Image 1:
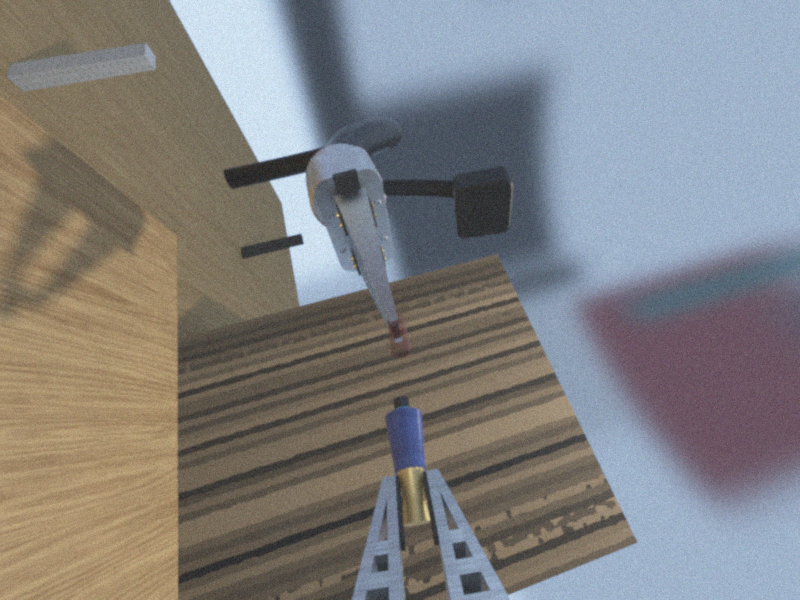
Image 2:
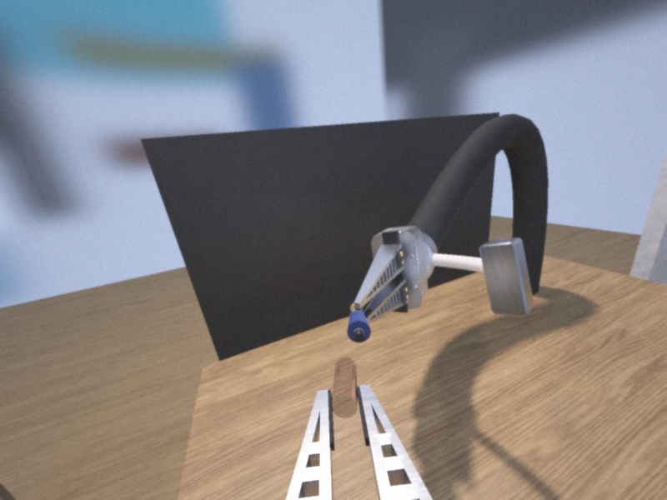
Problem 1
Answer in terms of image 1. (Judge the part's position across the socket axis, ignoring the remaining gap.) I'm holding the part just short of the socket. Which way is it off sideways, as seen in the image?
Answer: Left.

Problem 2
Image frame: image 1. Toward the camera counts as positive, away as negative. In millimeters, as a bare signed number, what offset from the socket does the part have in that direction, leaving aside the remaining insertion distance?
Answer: 7

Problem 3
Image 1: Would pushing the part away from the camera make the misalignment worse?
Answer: No

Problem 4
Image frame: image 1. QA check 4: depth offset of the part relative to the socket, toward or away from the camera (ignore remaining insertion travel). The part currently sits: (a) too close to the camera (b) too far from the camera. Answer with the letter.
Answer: a

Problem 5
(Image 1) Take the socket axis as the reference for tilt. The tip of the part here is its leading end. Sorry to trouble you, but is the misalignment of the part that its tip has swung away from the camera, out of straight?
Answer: No

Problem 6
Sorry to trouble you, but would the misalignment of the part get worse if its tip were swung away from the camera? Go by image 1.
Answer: No
